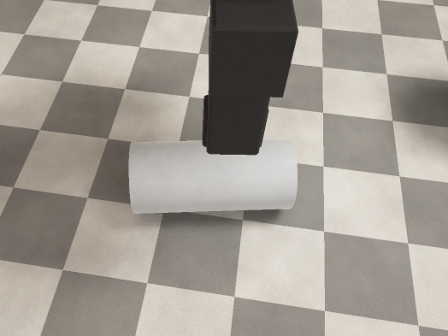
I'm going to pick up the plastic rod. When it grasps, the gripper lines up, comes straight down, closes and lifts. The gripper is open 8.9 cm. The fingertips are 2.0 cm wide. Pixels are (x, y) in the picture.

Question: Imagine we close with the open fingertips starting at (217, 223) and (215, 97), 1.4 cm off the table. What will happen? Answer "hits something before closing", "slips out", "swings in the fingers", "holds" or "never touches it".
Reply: holds
